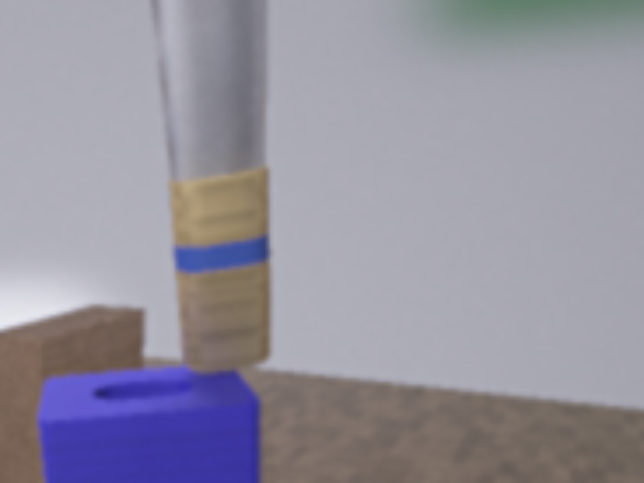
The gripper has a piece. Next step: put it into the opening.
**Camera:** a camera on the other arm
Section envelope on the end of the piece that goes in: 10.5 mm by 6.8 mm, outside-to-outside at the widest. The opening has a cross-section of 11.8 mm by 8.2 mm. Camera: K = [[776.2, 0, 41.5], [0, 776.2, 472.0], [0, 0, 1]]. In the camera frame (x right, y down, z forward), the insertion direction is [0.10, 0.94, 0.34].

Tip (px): x=226, y=359
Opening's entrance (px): x=142, y=389
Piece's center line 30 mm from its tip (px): x=213, y=82
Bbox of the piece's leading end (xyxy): [184, 347, 269, 372]
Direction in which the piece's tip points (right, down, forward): [0.16, 0.87, 0.47]
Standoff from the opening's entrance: 1.6 mm
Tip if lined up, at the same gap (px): x=141, y=376
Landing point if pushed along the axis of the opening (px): x=226, y=372

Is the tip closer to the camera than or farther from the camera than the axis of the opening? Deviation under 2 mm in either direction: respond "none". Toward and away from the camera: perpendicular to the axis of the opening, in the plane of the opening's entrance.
Farther

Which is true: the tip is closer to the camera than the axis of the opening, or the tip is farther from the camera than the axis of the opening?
Farther

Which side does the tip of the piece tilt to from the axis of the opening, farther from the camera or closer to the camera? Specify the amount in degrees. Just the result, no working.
Farther, 9.1 deg
